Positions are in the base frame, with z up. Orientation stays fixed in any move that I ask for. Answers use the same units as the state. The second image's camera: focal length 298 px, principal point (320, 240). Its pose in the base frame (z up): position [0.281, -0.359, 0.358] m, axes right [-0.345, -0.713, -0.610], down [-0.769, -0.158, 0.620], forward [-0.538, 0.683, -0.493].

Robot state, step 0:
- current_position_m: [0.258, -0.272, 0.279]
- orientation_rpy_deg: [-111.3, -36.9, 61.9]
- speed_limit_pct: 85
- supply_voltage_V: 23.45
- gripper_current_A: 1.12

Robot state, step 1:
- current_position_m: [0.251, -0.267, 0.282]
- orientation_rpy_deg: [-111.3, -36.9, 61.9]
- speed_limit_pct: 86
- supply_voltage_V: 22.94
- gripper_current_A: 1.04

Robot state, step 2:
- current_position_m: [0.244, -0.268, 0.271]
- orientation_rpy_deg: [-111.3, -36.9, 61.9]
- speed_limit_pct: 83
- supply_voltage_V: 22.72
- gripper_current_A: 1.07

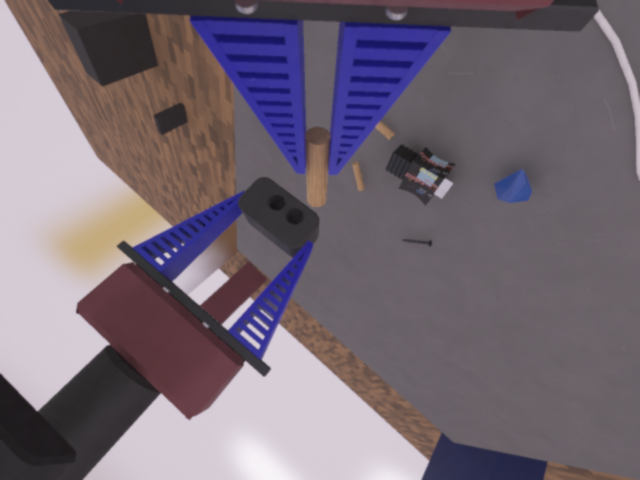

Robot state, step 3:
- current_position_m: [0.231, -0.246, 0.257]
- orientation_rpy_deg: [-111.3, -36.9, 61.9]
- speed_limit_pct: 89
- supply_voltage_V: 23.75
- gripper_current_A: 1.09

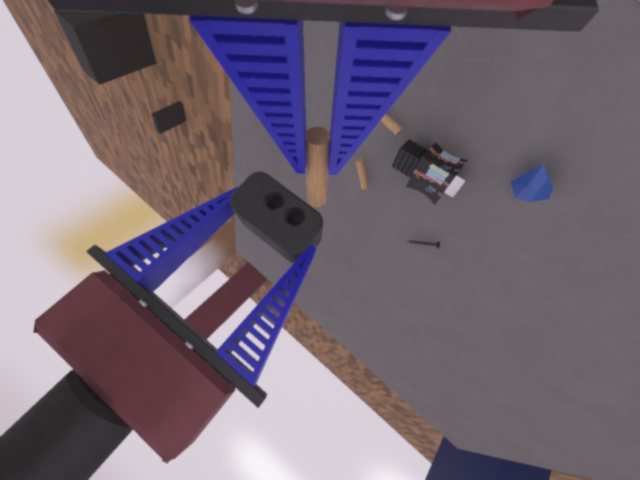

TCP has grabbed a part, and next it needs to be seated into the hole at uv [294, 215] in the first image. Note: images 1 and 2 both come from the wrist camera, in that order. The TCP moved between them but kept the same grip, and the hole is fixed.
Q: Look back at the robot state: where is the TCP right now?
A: [0.231, -0.246, 0.257]

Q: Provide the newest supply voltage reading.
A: 23.75 V

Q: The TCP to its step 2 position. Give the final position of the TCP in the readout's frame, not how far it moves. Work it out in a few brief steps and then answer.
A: Now at [0.231, -0.246, 0.257]
Move by [0.013, -0.022, 0.014]
x: 0.231 + 0.013 = 0.244
y: -0.246 - 0.022 = -0.268
z: 0.257 + 0.014 = 0.271
Final answer: [0.244, -0.268, 0.271]
